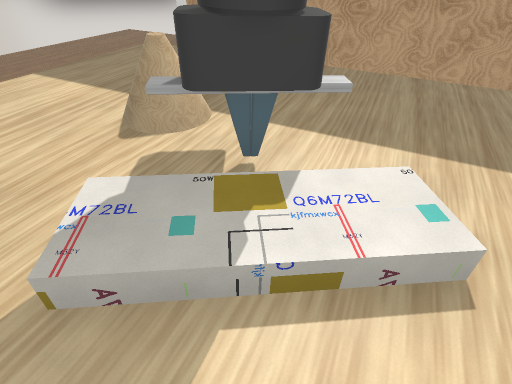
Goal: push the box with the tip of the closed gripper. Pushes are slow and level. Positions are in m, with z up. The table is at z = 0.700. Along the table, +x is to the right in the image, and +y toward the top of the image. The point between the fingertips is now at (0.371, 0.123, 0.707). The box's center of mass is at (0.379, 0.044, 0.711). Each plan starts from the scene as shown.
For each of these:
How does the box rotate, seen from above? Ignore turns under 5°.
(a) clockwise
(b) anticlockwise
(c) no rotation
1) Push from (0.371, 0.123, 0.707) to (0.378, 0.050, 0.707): c
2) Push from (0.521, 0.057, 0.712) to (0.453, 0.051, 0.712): c
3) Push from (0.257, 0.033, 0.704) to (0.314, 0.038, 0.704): c
